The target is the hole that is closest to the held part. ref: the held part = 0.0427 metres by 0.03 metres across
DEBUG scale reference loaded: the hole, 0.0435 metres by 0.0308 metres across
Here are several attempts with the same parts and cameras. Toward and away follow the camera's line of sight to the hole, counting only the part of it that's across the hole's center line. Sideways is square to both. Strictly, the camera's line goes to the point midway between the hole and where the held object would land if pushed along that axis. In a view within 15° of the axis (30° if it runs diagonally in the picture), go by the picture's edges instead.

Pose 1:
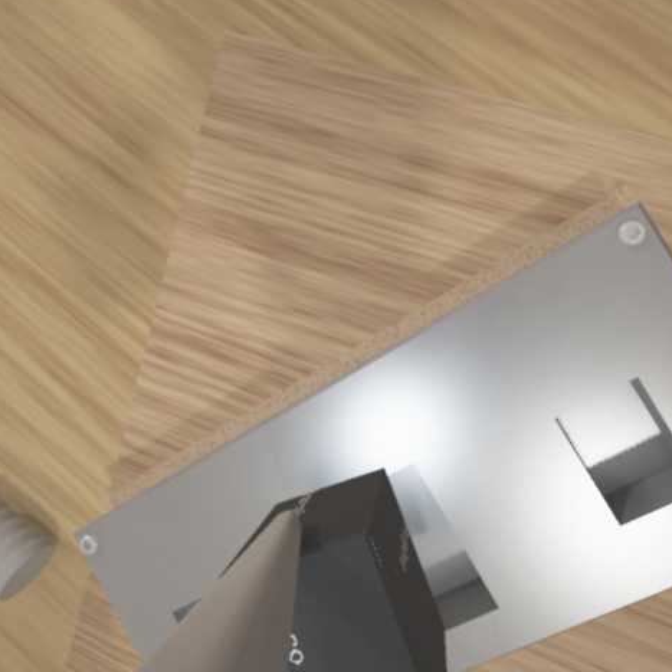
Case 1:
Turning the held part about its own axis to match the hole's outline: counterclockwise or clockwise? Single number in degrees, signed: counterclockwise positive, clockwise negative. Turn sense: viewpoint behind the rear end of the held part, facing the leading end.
10
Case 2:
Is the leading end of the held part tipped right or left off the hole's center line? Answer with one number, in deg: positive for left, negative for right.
5
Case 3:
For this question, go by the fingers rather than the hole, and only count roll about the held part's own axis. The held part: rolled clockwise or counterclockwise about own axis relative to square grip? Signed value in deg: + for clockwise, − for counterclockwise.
-1
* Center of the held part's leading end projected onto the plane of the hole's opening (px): (367, 546)
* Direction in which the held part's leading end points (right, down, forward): [0.13, -0.03, 0.99]

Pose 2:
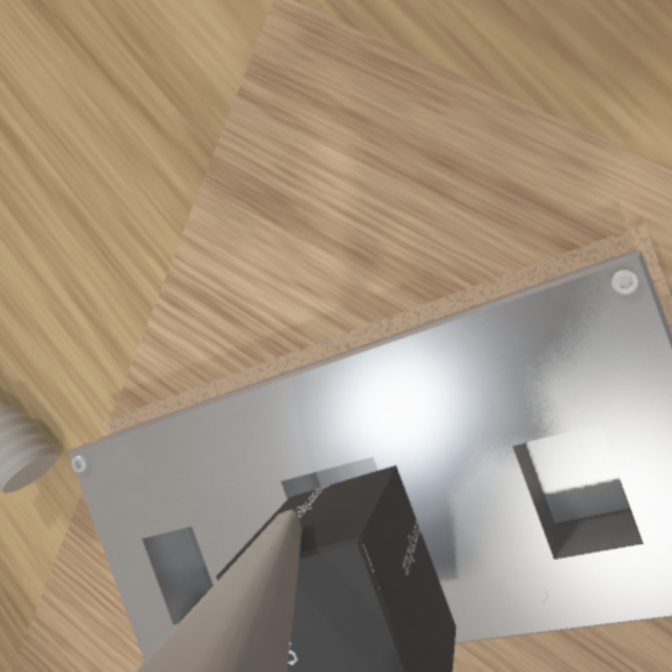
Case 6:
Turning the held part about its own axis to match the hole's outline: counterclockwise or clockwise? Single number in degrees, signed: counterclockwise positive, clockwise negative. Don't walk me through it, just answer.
0
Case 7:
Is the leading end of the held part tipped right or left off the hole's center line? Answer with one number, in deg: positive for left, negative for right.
4
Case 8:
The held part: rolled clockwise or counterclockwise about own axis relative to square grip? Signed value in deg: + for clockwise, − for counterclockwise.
0
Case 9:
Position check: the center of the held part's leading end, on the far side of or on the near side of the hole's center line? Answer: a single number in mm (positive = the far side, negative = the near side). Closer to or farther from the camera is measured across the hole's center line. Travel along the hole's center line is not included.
-9
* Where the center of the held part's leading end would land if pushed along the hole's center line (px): (387, 534)
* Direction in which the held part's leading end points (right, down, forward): [0.23, -0.08, 0.97]

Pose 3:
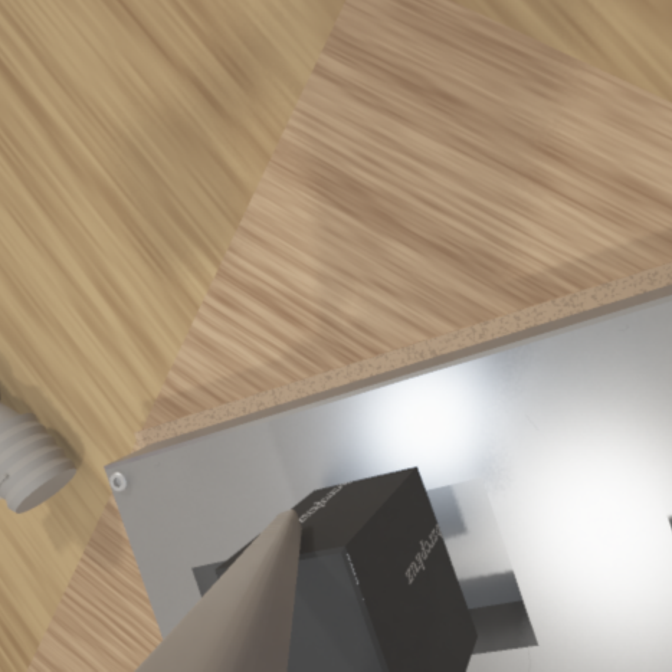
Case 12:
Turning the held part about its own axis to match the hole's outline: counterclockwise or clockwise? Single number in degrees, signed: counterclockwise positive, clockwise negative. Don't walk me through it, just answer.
-1
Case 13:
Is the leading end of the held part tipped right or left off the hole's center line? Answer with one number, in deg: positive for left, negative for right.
-7
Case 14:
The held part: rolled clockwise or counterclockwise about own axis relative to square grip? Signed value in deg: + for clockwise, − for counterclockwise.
0
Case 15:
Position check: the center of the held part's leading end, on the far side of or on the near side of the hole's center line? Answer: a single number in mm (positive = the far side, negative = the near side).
0
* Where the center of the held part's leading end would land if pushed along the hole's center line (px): (397, 549)
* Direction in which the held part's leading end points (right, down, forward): [0.40, -0.12, 0.91]

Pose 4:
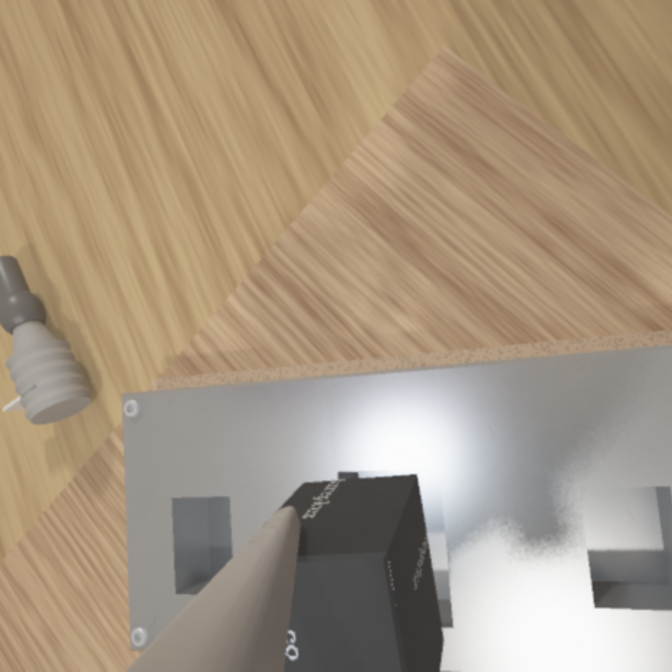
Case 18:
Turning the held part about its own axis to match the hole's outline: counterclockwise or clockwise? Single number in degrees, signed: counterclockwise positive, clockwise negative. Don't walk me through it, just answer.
-2
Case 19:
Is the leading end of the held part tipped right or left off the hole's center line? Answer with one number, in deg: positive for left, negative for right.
3
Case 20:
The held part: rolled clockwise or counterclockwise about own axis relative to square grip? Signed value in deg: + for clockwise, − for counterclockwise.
11
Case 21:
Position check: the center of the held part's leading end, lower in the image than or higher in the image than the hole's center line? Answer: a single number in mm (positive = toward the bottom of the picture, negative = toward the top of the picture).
-3
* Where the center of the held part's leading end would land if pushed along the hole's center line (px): (392, 537)
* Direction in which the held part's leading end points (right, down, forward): [0.24, -0.09, 0.97]

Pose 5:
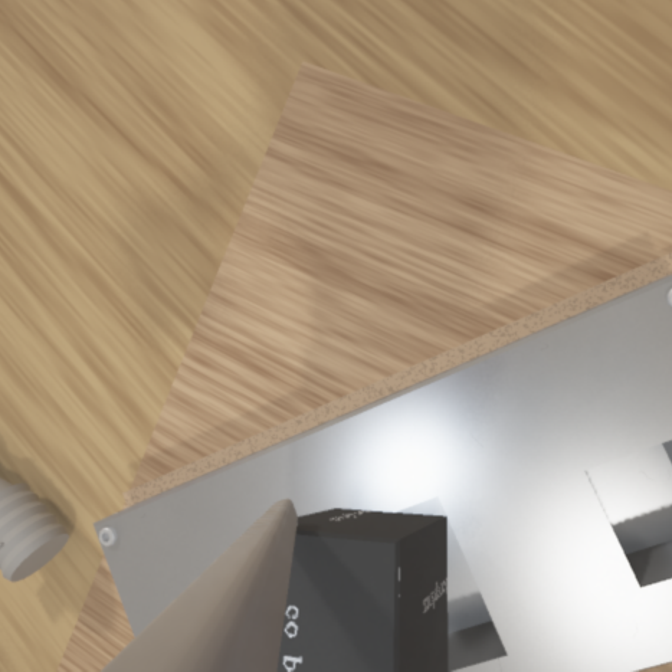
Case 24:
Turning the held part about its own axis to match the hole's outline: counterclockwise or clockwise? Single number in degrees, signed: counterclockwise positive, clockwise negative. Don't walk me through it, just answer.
22
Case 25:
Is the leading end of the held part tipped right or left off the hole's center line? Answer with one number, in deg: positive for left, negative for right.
-9
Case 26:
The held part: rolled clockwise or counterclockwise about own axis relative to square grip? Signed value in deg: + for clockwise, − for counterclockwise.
17
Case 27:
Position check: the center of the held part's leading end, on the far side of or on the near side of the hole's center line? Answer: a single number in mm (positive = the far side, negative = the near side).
0
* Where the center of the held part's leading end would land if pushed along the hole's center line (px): (398, 580)
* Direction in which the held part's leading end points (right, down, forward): [0.36, 0.19, 0.91]

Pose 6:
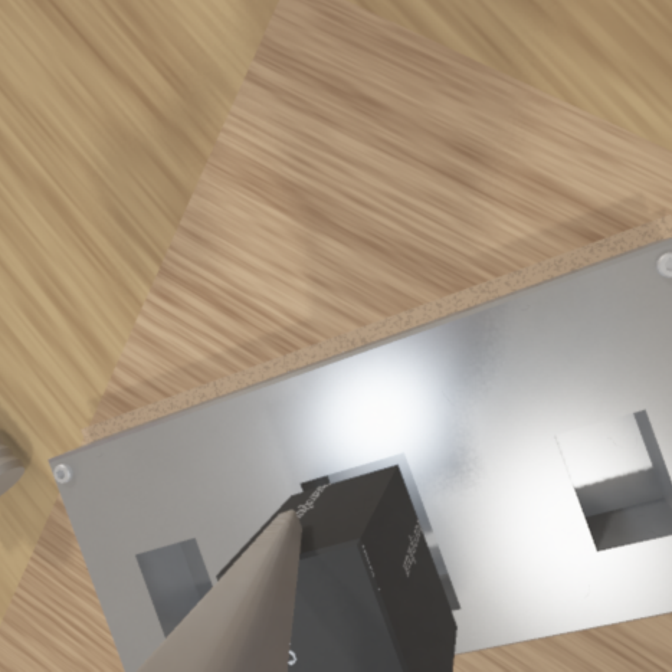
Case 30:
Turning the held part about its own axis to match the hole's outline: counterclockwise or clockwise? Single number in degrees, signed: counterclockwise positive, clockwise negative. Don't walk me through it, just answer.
0
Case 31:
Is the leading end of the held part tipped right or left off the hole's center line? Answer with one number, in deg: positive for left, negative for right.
0
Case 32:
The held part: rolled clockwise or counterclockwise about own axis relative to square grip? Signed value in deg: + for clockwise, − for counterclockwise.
0
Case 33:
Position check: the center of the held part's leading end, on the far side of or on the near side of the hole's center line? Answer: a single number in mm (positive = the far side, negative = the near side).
0
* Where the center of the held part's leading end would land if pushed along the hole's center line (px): (378, 544)
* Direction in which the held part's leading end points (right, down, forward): [0.24, -0.09, 0.97]
